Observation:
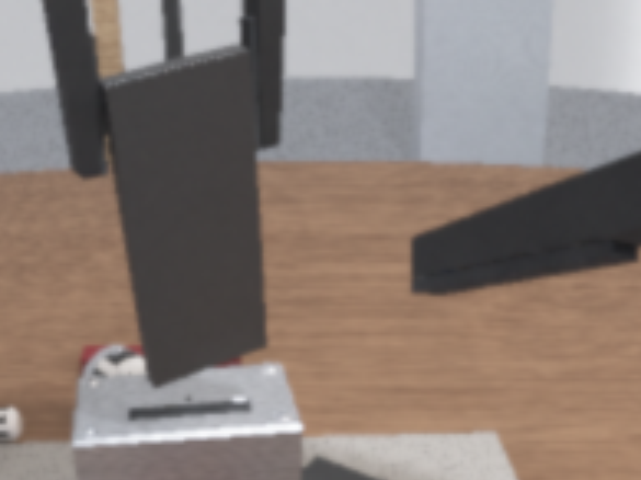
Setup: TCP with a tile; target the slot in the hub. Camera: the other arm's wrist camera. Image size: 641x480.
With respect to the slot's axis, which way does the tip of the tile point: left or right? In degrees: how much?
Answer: 3° right
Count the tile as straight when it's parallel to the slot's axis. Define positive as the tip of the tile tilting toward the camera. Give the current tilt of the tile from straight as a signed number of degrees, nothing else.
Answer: -11
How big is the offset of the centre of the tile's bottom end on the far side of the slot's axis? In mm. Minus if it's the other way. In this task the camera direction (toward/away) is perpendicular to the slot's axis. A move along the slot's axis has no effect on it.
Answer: -5.8
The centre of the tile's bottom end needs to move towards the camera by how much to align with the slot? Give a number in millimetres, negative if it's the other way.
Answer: -5.8
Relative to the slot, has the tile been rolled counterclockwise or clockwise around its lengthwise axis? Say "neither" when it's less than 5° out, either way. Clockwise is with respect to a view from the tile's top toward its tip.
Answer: Counterclockwise
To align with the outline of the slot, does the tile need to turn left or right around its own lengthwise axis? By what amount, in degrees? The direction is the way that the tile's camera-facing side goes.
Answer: 20° left
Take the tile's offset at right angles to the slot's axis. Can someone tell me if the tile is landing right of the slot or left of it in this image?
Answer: It's landing right of it.
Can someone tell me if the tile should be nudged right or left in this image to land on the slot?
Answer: It should be nudged left.
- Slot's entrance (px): (189, 409)
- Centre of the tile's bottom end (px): (207, 362)
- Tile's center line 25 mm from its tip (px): (201, 297)
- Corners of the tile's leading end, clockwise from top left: (146, 378), (258, 337), (267, 347), (154, 390)
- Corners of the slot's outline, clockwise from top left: (128, 408), (249, 399), (252, 411), (128, 420)
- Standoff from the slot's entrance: 20.5 mm
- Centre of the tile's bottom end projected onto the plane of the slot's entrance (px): (209, 418)
